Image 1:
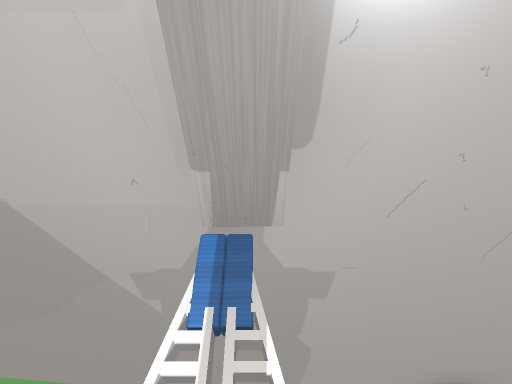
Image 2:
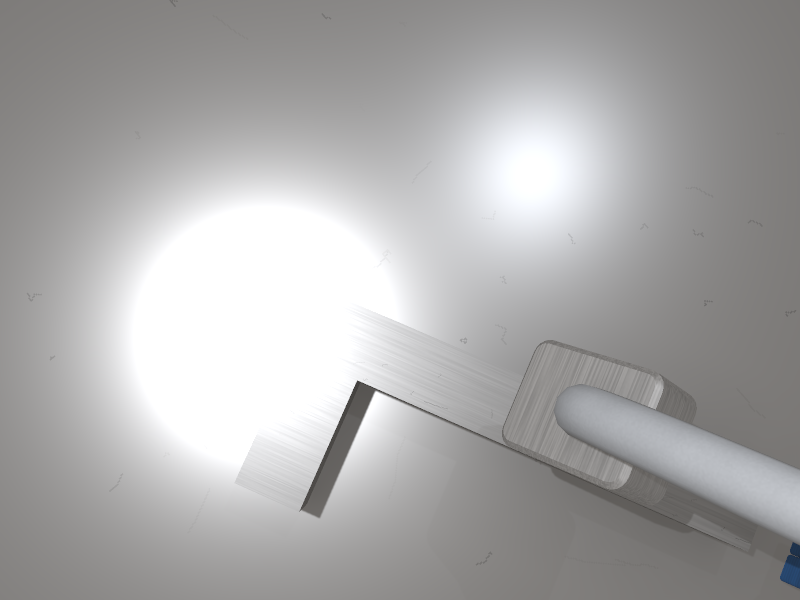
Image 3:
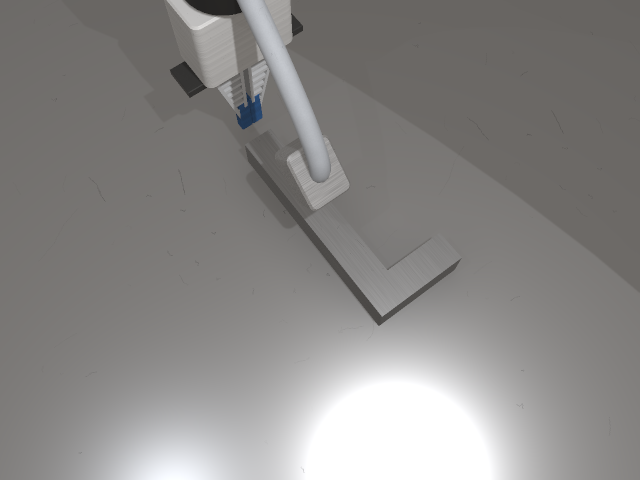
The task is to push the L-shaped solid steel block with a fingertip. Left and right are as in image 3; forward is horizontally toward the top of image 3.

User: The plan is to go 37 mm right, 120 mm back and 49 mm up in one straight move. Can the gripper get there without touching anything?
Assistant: No
